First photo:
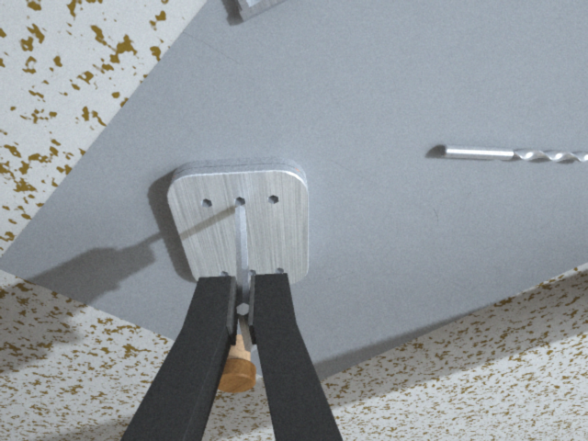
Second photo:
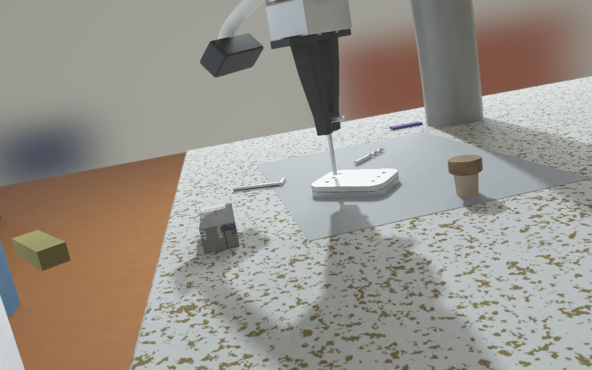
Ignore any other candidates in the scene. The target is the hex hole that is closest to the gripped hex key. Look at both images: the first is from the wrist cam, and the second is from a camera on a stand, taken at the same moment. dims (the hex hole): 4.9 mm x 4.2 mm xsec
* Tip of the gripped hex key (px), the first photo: [240, 209]
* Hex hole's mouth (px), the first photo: [239, 201]
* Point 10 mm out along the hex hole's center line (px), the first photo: [238, 218]
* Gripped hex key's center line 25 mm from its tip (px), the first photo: [241, 252]
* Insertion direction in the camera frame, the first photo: [-0.06, -0.67, 0.74]
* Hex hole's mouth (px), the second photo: [333, 177]
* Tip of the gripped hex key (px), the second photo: [335, 175]
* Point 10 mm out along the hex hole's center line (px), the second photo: [332, 167]
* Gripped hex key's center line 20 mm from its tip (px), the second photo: [332, 153]
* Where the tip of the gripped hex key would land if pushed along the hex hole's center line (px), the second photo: [335, 177]
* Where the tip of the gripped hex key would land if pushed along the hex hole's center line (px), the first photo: [240, 205]

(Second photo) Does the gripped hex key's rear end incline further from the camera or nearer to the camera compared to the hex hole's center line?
Further

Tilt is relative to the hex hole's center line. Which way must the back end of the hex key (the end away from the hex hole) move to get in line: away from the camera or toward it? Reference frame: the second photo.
Toward it

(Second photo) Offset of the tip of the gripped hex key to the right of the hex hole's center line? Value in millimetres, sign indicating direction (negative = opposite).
2.0

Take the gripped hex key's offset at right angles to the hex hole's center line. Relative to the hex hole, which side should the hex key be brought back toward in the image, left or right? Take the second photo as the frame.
Left

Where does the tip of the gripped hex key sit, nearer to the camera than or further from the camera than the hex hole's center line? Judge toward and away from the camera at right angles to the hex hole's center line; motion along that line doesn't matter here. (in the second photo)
Nearer

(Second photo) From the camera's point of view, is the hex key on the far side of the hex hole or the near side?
The near side

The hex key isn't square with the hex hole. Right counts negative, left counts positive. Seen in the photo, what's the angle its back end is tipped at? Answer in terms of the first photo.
-4°

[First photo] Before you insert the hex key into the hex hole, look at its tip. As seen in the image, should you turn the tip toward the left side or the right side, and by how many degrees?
The right side, 4 degrees
